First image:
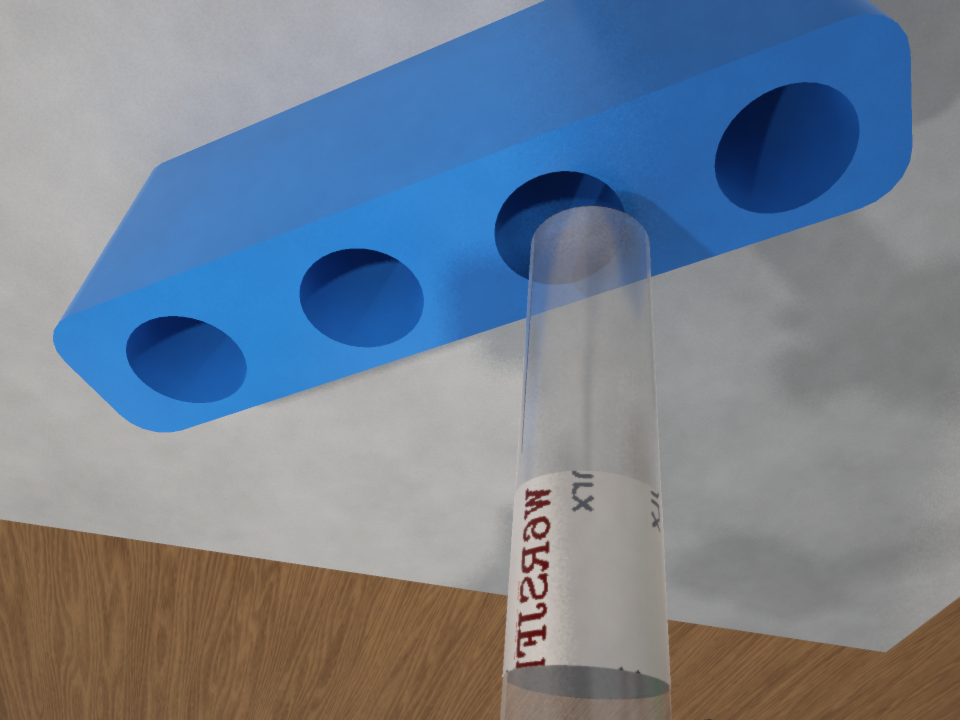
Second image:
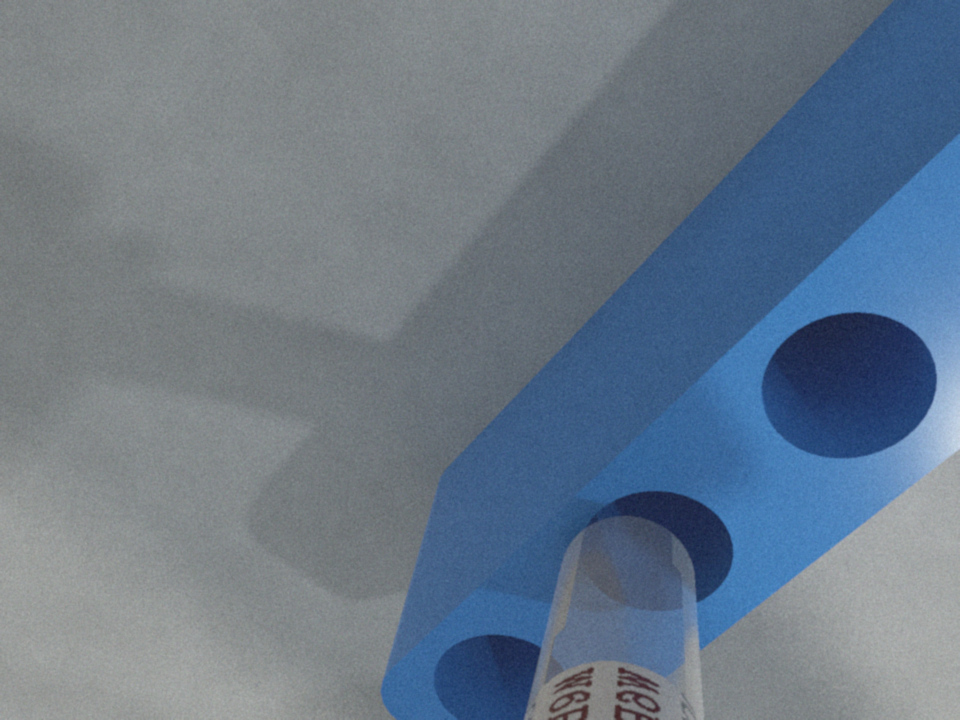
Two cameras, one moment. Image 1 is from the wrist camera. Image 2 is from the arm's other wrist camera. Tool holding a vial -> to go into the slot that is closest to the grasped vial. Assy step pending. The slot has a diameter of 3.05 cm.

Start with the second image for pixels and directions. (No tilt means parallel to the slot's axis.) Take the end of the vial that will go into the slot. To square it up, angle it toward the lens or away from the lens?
Toward the lens

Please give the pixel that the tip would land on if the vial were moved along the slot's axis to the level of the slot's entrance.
(627, 561)

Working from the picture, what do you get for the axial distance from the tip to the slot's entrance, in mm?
5 mm

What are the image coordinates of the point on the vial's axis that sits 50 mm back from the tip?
(616, 702)

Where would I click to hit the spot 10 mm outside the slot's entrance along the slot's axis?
(656, 585)

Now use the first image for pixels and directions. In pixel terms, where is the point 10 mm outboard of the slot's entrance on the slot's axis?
(564, 255)

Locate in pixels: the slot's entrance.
(560, 231)

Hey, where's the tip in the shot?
(589, 244)

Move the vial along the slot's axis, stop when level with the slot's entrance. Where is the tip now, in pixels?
(586, 232)

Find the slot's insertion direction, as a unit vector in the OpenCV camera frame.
[-0.03, -0.66, 0.75]

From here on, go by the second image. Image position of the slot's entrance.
(656, 552)

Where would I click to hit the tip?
(627, 577)

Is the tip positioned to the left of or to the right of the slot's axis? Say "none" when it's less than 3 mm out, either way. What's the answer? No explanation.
Left

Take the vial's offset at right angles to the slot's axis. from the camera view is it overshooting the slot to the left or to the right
to the left

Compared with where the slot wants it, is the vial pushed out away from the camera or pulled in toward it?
Pushed out

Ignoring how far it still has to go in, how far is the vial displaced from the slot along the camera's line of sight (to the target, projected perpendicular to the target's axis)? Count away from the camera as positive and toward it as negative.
+2 mm

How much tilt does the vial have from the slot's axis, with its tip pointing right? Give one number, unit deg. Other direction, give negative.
1

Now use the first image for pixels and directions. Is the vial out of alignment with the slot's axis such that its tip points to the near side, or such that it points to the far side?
Near side

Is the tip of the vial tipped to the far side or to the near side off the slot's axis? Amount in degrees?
Near side, 13 degrees

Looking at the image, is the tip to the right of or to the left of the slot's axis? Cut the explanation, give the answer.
Right

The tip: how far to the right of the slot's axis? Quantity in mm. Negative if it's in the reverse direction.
6
